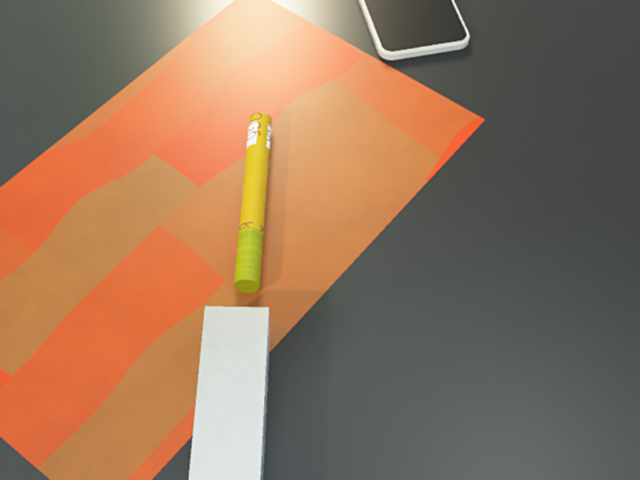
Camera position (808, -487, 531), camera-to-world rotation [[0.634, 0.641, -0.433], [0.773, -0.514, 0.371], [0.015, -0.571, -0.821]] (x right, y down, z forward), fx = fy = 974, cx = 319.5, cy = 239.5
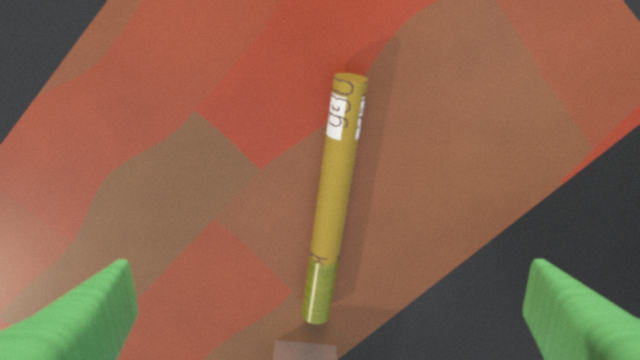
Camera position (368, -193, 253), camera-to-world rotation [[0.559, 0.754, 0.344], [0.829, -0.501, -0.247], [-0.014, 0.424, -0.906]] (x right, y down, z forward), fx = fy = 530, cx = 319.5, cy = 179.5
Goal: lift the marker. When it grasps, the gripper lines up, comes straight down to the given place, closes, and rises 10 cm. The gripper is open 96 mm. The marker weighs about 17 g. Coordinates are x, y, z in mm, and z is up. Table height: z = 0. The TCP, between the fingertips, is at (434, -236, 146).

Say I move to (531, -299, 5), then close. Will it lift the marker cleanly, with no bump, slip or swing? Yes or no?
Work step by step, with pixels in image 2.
Open fingertips: (247, 302) and (414, 302)
Their height above the table: 5 mm
Way in: clear.
The fingers overlap it by 11 mm from their tips.
Width at the pads: 15 mm
Once gripped, the pads press on it head-on.
Weight: about 17 g
Center of mass: (331, 209), 64 mm horizontally from the middle of where it's gripped
The pads can hold that.
Answer: Yes

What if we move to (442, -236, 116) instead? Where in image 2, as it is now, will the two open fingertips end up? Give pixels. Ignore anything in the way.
(184, 243) and (503, 242)

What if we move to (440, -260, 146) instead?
(82, 343) and (451, 344)

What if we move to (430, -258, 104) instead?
(119, 231) and (413, 231)

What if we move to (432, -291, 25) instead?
(130, 181) and (331, 180)

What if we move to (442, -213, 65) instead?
(265, 143) and (520, 142)

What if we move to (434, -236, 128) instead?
(156, 247) and (504, 246)
